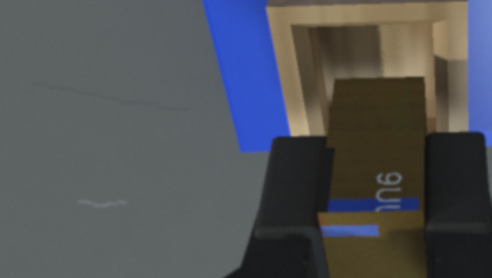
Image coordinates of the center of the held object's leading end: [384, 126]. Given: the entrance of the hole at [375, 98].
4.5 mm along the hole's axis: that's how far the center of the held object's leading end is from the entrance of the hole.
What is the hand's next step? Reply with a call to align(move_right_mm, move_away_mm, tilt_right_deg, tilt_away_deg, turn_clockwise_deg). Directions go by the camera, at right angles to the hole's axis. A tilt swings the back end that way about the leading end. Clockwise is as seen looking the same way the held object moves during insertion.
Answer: align(-1.5, -1.4, 0, -1, 0)
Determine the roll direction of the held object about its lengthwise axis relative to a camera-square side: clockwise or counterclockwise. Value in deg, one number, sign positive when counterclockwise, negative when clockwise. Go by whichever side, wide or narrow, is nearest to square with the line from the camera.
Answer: 6
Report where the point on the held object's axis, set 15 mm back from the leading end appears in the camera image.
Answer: [379, 201]
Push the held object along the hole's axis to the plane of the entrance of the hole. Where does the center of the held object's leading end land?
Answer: [385, 106]
